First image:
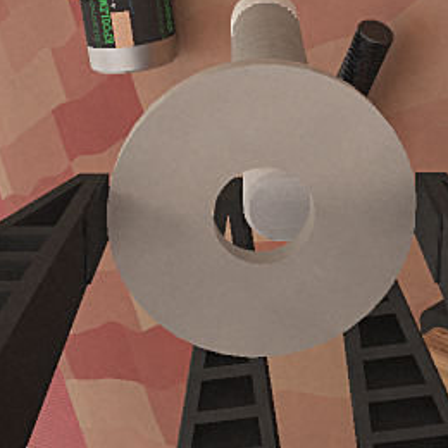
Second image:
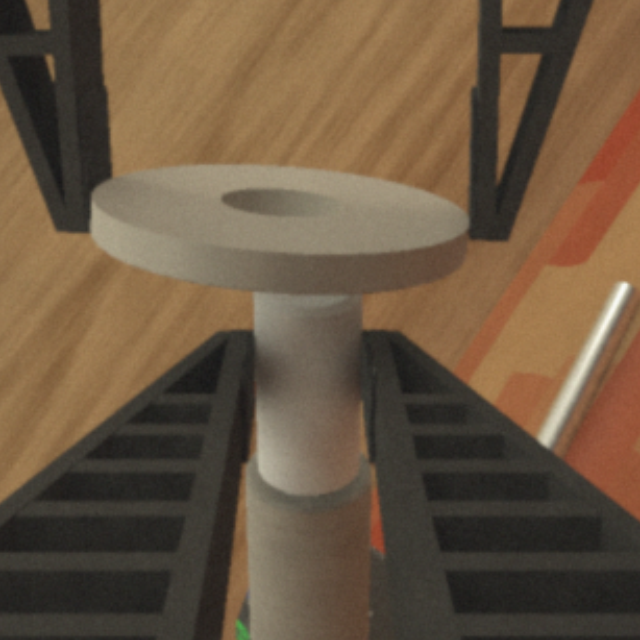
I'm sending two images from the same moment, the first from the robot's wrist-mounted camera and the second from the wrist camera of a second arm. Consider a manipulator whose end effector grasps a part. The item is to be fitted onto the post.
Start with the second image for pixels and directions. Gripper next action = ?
Tilt the part's back end 4.6° left and 9.6° closer to the camera, pivoting on its leading end. Move the part 3.8 mm right and 4.6 mm closer to the camera. Then guide it straight on.
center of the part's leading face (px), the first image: (261, 205)
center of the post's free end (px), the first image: (285, 209)
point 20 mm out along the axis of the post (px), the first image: (293, 277)
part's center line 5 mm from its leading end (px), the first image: (263, 216)
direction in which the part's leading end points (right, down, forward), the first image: [-0.08, -0.21, 0.97]
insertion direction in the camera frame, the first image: [-0.03, -0.38, 0.92]
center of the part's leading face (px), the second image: (279, 237)
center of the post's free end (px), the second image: (308, 284)
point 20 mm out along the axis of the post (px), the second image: (307, 145)
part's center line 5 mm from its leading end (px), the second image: (282, 202)
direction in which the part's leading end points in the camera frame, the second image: [-0.07, 0.97, 0.23]
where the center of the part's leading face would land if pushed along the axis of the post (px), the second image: (280, 270)
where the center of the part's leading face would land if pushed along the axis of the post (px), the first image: (260, 190)

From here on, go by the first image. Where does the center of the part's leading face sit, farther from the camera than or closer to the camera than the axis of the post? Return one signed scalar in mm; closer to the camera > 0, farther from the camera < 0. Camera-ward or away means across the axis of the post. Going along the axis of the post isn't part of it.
+4.3
